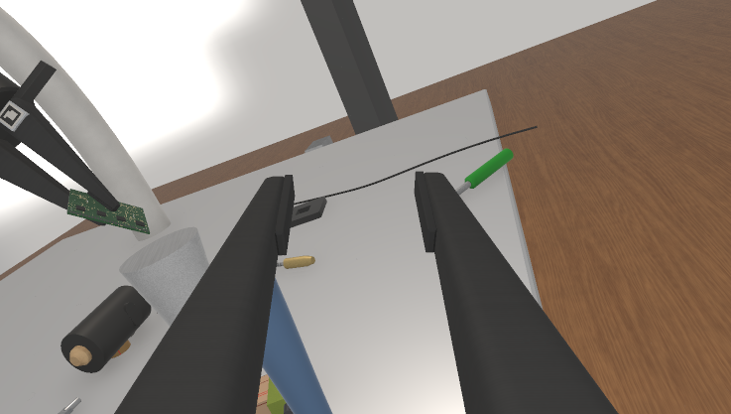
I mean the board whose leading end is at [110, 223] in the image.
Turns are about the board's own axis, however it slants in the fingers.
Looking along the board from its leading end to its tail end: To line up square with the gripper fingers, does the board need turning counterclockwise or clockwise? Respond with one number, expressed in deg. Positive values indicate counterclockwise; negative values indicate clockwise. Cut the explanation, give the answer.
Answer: -15.4

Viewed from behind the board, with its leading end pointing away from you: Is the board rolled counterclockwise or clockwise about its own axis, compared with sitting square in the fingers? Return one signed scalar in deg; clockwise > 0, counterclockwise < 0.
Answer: +15.4
